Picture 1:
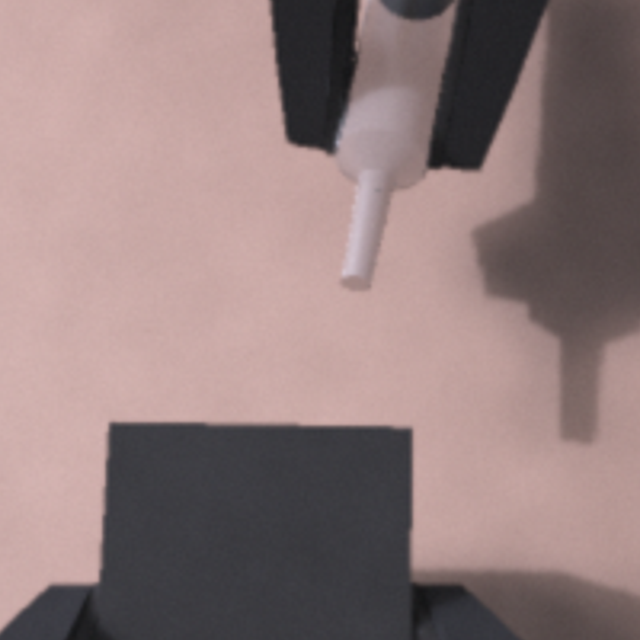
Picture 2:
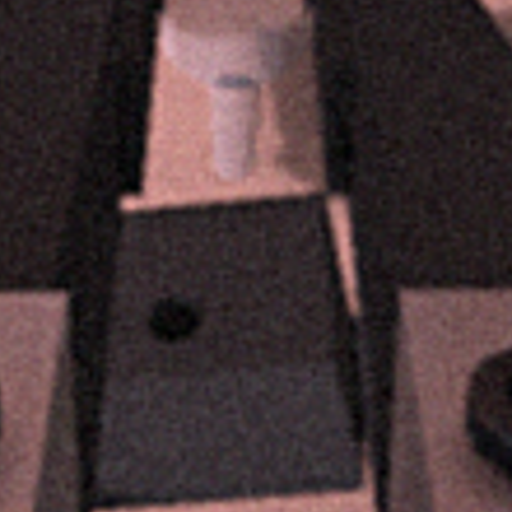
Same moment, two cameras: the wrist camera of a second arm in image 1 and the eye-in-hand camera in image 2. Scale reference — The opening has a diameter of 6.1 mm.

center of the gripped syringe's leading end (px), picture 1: [356, 283]
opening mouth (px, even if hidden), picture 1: [271, 440]
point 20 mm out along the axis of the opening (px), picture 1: [276, 291]
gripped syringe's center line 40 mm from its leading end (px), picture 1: [405, 38]
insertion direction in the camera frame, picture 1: [-0.04, 0.99, -0.14]
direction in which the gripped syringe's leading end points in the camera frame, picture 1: [-0.20, 0.95, -0.24]
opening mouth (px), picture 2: [174, 317]
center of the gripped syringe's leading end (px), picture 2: [235, 164]
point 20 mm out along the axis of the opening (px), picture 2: [137, 227]
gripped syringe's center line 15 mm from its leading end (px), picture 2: [235, 64]
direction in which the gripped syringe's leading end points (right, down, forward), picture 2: [-0.02, 0.74, 0.67]
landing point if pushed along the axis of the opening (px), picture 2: [267, 273]
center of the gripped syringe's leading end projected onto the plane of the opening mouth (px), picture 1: [352, 450]
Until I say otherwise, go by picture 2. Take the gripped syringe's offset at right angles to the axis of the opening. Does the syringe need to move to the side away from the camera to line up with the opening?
No
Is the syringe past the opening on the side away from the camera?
Yes
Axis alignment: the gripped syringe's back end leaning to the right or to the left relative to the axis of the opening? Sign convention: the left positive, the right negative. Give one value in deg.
-11
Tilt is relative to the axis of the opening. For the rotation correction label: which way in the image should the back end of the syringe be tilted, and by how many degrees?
Left, 11°
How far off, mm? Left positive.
-11 mm
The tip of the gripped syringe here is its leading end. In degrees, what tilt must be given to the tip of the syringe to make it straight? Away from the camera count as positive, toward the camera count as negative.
+3°
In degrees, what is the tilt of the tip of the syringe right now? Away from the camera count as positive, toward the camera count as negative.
-3°
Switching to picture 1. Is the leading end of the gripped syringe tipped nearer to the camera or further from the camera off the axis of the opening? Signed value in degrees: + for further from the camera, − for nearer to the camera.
-6
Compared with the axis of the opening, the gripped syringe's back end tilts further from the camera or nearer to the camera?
further
